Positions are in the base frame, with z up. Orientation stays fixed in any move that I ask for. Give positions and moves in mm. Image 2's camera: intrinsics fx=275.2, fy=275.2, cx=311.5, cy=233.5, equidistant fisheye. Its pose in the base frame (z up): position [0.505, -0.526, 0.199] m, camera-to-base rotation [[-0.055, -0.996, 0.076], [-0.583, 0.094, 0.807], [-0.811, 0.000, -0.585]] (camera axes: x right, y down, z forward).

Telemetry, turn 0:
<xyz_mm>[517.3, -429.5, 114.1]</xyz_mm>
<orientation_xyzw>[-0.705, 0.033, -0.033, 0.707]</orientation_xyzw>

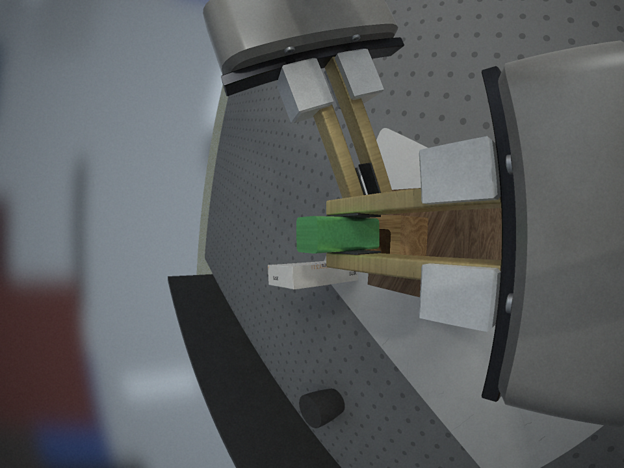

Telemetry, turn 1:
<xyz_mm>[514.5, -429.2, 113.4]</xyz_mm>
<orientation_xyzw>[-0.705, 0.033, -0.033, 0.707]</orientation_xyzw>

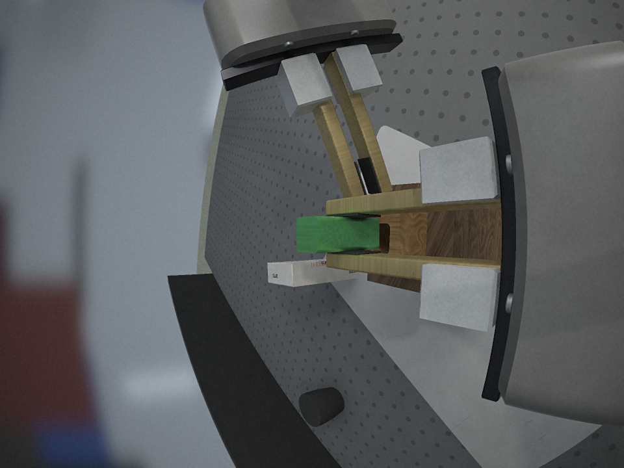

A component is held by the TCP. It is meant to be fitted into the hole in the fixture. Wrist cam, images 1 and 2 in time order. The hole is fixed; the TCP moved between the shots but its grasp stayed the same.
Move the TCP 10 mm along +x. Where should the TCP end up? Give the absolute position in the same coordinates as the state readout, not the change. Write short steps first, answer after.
Now at [514.5, -429.2, 113.4]
Move by [10.0, 0.0, 0.0]
x: 514.5 + 10.0 = 524.5
y: -429.2 + 0.0 = -429.2
z: 113.4 + 0.0 = 113.4
=> [524.5, -429.2, 113.4]
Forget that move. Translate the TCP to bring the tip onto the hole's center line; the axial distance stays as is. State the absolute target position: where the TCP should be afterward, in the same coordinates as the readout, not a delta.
[512.2, -428.5, 113.4]
